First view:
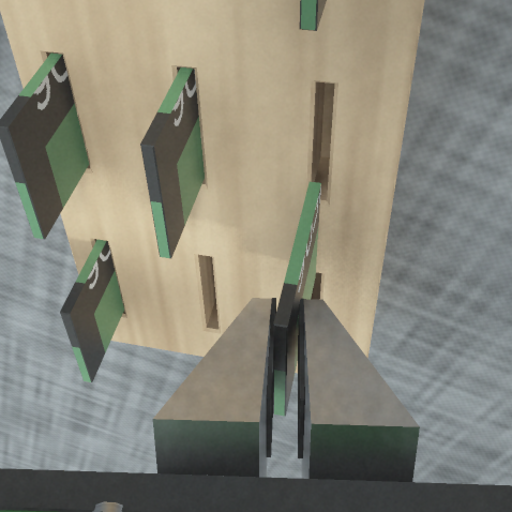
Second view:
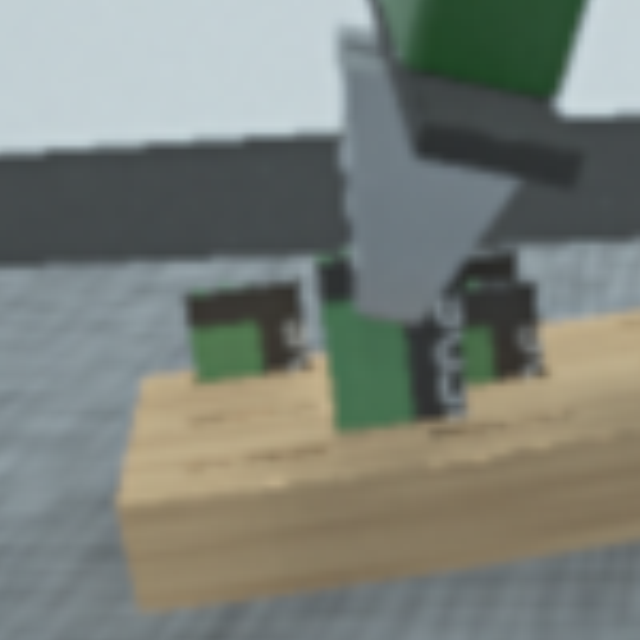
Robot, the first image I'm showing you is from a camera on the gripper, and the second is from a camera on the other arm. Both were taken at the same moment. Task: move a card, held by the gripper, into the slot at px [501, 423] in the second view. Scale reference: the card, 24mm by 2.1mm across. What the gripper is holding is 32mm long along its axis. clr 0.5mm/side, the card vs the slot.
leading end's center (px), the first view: [312, 231]
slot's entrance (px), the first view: [321, 147]
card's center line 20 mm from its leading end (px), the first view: [293, 314]
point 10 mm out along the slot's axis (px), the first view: [311, 186]
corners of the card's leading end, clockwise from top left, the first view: [309, 180], [321, 182], [315, 275], [305, 274]
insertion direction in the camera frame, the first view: [0.22, -0.71, 0.67]
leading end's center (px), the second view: [401, 424]
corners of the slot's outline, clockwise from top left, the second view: [432, 430], [568, 410], [571, 416], [434, 436]
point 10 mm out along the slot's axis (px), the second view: [495, 371]
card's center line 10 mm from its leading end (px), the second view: [395, 371]
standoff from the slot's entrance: 2.4 mm
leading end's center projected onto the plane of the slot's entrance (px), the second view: [403, 436]
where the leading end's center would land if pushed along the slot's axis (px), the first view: [314, 222]
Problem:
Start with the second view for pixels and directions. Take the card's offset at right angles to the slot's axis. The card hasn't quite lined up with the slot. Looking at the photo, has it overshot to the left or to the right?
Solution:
It has overshot to the left.
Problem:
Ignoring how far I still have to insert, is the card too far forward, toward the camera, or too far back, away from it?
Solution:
It's too far forward.
